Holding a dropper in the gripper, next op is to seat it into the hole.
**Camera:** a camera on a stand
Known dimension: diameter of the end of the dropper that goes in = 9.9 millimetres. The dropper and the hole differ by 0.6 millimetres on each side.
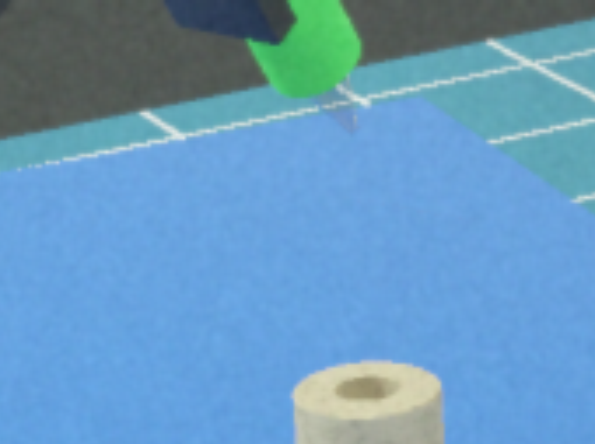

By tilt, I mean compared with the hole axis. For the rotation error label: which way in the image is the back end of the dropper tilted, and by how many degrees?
Left, 19°
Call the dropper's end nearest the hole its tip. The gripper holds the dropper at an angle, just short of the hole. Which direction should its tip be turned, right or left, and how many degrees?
Left, 19 degrees
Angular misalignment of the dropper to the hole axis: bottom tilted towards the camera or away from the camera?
Away
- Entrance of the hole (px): [367, 388]
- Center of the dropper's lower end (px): [352, 129]
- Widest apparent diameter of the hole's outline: 66 px
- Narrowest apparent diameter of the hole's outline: 24 px
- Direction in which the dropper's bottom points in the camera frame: [0.36, 0.54, 0.76]
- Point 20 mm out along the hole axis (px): [360, 275]
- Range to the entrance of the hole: 69.5 cm
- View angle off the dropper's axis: 49°
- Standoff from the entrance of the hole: 45 mm
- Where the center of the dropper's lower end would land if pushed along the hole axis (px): [368, 385]
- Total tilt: 32°
